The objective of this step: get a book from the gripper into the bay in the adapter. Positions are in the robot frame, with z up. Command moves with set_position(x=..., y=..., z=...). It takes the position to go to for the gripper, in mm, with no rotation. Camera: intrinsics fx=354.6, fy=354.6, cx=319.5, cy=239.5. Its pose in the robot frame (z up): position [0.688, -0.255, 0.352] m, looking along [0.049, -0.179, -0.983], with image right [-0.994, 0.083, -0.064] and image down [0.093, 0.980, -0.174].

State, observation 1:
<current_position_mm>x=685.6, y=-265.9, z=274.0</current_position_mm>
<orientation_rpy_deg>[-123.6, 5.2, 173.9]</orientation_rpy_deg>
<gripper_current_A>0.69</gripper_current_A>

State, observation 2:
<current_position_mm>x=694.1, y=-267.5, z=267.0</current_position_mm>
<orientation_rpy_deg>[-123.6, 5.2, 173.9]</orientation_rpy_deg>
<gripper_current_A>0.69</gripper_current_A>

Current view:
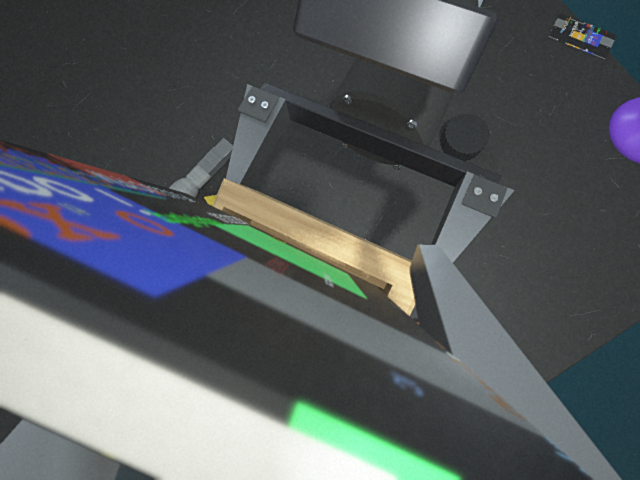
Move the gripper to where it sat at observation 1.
set_position(x=685.6, y=-265.9, z=274.0)
